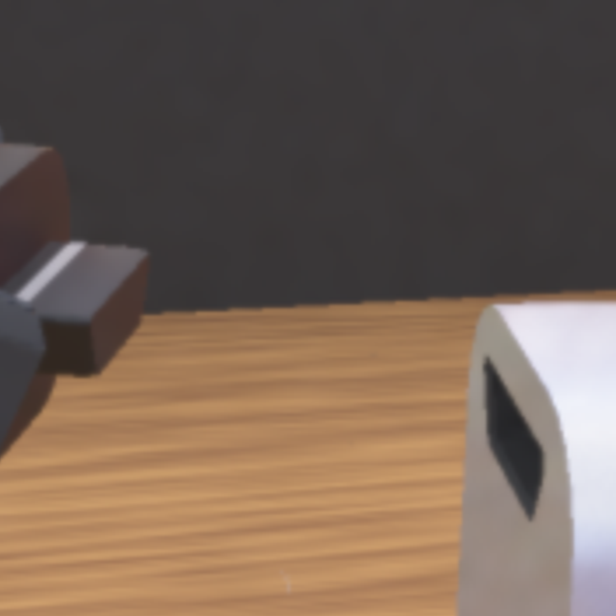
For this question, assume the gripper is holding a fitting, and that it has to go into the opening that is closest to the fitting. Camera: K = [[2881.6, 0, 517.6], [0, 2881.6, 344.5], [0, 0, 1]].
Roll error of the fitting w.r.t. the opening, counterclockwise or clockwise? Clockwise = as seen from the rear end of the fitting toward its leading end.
counterclockwise

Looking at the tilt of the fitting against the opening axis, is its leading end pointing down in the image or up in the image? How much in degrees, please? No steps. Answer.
down, 5.9 degrees

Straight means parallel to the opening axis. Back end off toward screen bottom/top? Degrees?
Toward screen top, 5.9°

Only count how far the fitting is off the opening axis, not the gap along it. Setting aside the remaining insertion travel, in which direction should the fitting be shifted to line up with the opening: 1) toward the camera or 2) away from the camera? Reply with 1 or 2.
2

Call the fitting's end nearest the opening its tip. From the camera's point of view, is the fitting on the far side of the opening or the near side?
The near side

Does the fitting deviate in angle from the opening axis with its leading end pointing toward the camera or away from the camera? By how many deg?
toward, 16.4 degrees

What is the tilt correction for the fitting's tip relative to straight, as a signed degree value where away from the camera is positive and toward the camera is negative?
+16.4°
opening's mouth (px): (511, 441)
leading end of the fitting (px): (120, 316)
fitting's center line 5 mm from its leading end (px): (56, 311)
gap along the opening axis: 31.6 mm
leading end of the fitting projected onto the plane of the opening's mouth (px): (522, 309)
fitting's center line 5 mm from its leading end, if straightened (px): (54, 317)
